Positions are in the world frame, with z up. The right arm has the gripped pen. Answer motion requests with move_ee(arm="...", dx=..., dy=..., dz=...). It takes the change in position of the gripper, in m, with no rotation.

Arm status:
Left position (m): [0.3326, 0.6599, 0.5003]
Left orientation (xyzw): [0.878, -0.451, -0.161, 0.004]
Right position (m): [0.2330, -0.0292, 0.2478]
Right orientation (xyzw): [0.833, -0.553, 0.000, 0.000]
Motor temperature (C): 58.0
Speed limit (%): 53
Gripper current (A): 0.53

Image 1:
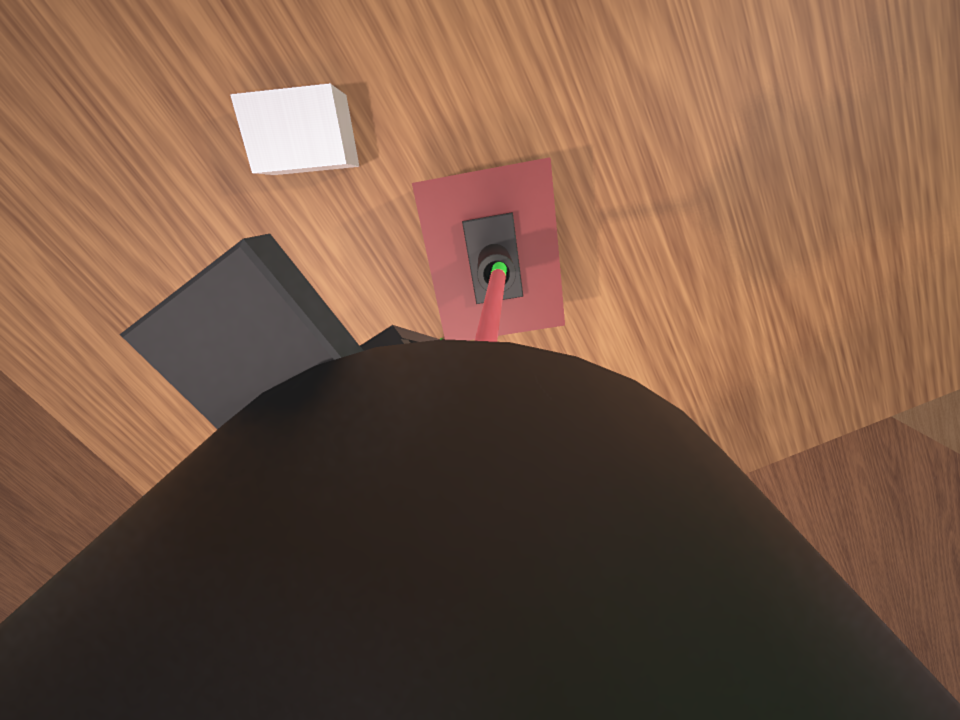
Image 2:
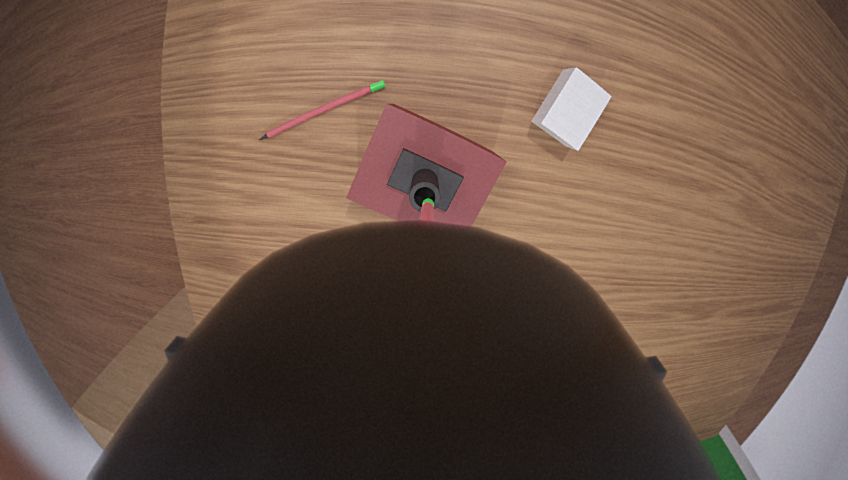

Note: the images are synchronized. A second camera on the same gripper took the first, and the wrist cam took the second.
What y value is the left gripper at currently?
0.6599
